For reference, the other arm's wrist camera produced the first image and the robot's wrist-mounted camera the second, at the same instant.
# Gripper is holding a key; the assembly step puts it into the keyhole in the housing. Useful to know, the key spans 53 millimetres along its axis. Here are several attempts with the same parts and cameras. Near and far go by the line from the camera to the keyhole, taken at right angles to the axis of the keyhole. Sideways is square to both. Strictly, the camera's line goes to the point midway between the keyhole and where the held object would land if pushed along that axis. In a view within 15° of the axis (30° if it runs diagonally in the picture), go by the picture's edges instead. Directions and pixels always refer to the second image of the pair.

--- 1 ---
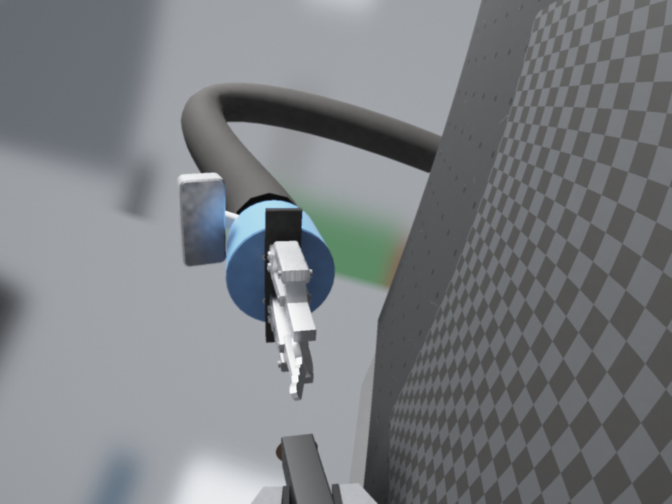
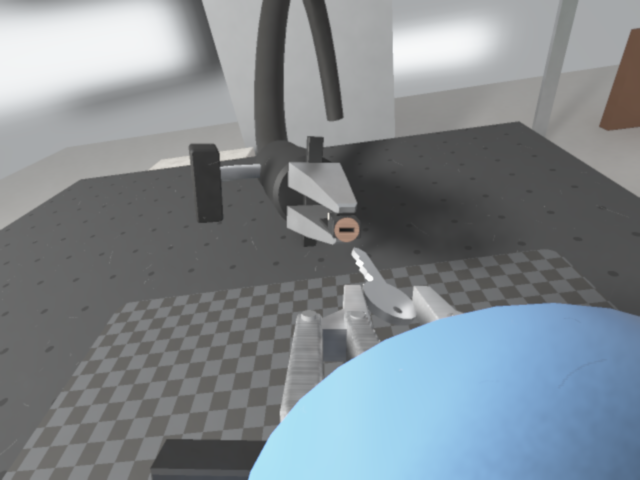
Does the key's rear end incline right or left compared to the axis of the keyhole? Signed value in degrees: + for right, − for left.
9.9
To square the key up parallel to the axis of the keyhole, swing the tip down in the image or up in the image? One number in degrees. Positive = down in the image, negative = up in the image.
15.7
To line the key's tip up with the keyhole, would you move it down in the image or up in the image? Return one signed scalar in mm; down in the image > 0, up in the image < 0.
-4.3
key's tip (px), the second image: [355, 250]
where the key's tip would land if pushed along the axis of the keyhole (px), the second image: [346, 236]
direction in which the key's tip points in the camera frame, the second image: [-0.23, -0.48, 0.84]

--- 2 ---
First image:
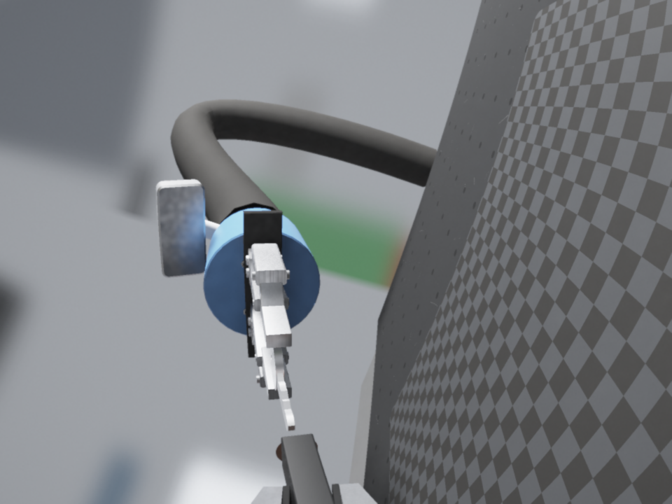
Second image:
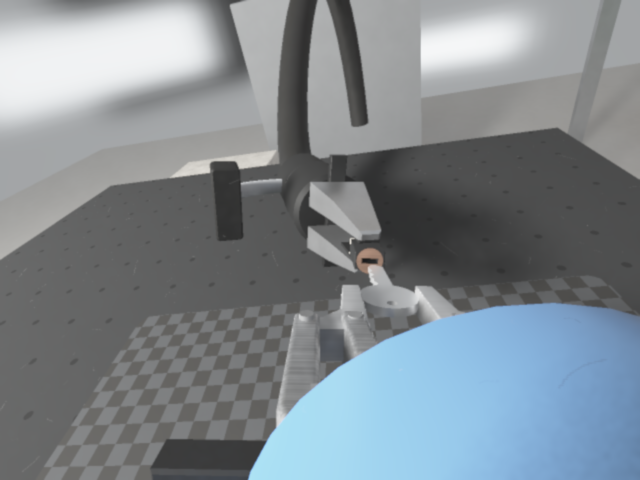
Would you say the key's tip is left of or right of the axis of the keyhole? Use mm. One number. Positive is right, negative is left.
0.0
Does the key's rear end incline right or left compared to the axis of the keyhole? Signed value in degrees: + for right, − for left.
0.0
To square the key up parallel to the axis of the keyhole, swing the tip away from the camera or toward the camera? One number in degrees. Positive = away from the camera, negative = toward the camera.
0.0
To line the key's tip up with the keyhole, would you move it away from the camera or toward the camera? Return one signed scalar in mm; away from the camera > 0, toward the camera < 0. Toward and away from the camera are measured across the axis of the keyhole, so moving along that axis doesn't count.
0.0
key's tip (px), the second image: [372, 267]
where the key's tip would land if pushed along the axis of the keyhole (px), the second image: [369, 261]
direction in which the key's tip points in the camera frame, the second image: [0.01, -0.24, 0.97]

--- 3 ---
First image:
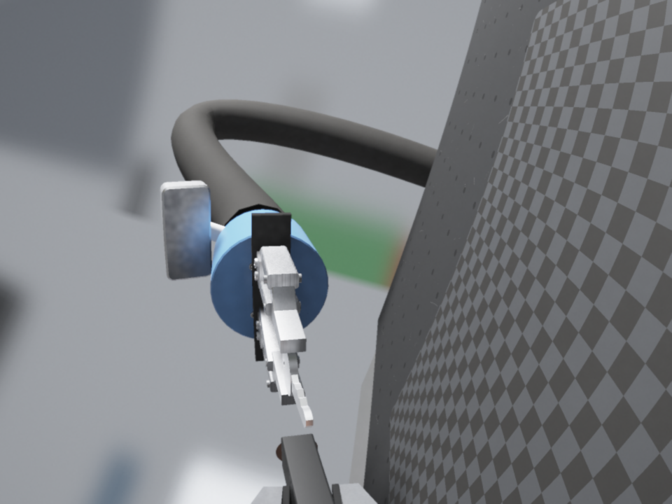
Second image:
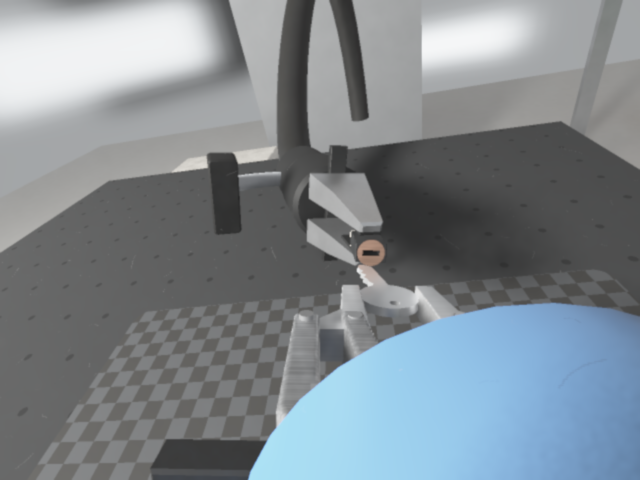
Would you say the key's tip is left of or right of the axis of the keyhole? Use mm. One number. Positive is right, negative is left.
-7.8
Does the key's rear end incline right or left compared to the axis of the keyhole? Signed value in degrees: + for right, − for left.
8.1
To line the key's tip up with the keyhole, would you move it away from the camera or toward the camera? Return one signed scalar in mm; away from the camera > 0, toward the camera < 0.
-2.8
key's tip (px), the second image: [361, 267]
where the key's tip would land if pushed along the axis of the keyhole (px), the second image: [359, 263]
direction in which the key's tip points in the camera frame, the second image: [-0.14, -0.24, 0.96]

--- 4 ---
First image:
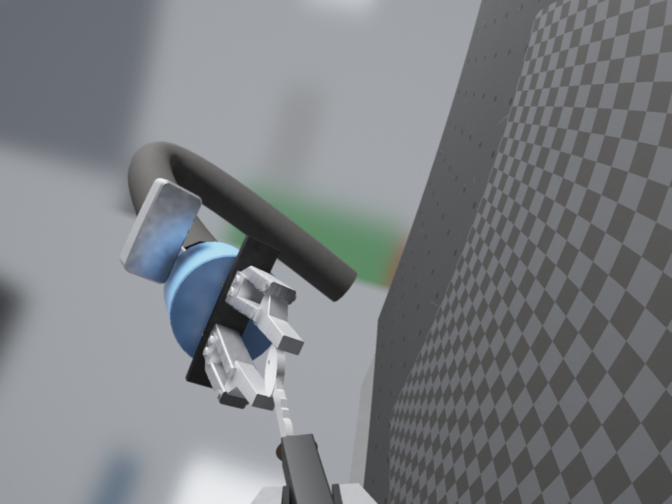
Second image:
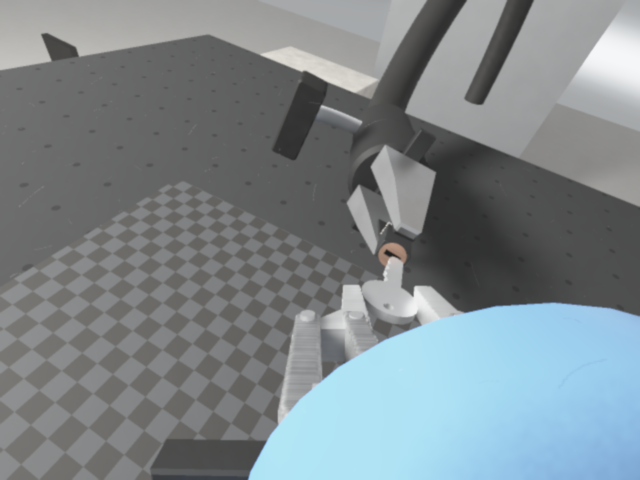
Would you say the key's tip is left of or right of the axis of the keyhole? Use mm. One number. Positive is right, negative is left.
1.2
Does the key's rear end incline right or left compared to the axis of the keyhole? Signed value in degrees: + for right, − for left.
0.0
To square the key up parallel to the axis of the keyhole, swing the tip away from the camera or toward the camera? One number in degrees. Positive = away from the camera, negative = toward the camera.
0.0
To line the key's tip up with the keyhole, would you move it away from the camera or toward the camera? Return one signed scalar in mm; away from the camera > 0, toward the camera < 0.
1.2
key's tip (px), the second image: [394, 259]
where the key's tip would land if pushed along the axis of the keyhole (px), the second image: [395, 254]
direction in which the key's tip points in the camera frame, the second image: [0.27, -0.35, 0.90]

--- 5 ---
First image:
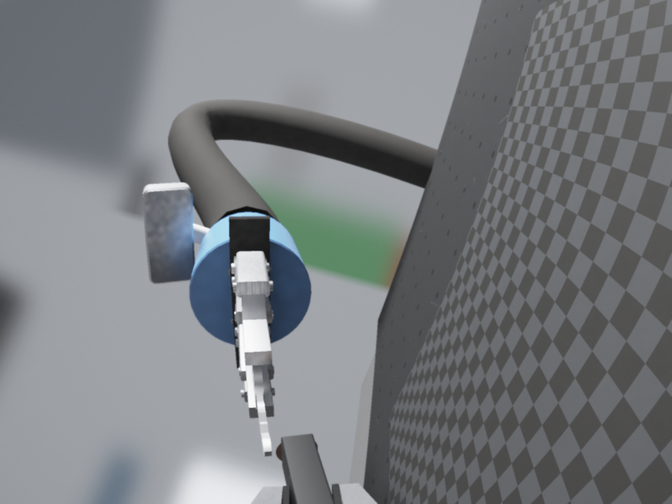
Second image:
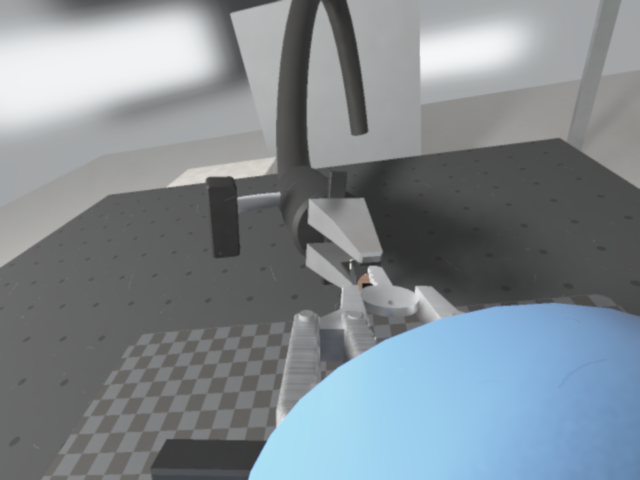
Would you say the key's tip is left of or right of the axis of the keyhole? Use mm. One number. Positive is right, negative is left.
4.6
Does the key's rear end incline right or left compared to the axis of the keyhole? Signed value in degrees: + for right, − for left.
0.1
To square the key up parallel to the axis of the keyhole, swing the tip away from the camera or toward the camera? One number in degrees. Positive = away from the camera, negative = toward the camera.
0.3
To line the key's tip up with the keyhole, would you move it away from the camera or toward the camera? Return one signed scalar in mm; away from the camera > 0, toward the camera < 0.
8.9
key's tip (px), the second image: [372, 268]
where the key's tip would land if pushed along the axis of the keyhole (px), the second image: [372, 268]
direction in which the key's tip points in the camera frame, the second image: [0.01, -0.22, 0.97]
